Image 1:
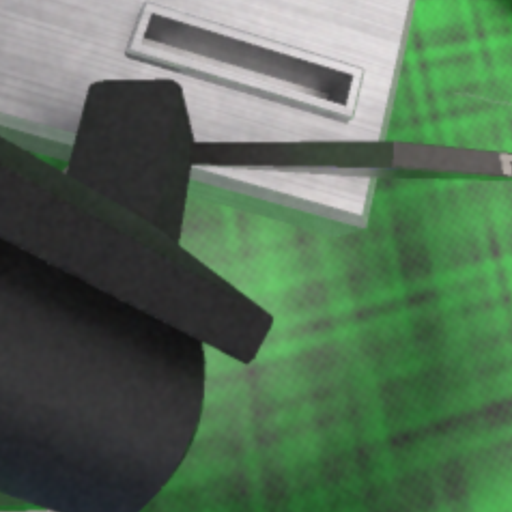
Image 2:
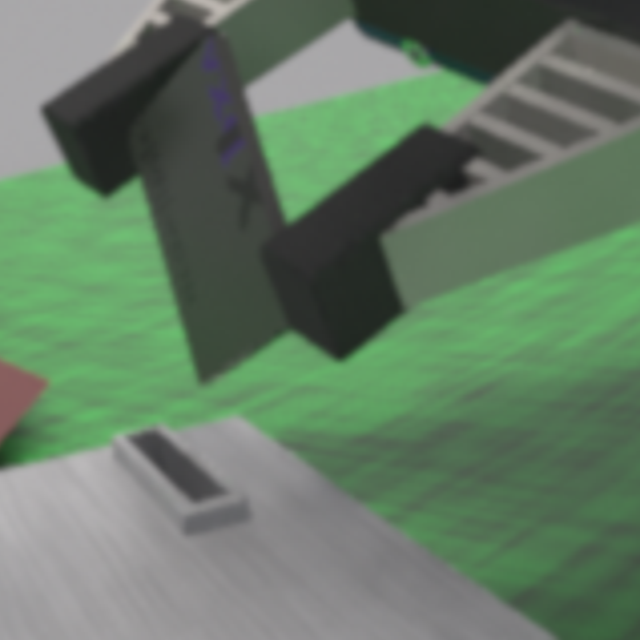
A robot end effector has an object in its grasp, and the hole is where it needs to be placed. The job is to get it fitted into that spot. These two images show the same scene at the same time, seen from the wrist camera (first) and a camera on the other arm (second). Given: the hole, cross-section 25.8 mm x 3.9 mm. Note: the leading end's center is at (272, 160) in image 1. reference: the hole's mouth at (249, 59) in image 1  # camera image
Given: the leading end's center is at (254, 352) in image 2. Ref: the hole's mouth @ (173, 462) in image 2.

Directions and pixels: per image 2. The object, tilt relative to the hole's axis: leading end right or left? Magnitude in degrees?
Right, 7.0°

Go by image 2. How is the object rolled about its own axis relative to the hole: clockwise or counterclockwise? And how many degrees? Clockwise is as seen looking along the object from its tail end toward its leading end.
Counterclockwise, 13.3°

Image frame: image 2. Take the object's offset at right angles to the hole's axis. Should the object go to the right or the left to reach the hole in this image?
The left

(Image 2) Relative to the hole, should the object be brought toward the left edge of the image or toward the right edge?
It should be brought toward the left edge.

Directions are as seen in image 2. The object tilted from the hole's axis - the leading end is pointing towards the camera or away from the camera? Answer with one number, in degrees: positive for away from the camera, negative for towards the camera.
-25.9

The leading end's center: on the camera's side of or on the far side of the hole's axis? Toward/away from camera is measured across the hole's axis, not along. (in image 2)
Far side

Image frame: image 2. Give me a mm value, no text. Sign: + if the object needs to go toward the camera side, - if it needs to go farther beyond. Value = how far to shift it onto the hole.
7.6

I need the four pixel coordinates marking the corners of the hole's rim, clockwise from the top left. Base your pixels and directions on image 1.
(151, 12), (353, 75), (346, 106), (140, 44)

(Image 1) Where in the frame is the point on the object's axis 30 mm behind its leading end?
(477, 163)

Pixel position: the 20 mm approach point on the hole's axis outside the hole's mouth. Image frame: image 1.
(284, 18)

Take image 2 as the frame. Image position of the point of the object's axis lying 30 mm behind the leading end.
(178, 100)

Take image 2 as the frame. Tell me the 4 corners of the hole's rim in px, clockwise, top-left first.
(123, 435), (157, 427), (231, 494), (192, 504)

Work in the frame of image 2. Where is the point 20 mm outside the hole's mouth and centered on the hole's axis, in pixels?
(142, 273)

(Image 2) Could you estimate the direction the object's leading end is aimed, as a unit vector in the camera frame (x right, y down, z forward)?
[0.26, 0.91, -0.34]

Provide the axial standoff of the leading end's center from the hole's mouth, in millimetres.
8.2 mm

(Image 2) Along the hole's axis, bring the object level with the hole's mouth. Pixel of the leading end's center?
(264, 425)

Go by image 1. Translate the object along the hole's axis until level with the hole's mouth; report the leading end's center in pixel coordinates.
(258, 170)

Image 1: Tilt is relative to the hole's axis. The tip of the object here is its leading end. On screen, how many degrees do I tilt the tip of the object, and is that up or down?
5.7°, down

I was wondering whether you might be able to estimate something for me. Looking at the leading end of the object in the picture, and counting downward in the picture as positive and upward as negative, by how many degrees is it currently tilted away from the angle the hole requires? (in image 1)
-5.7°
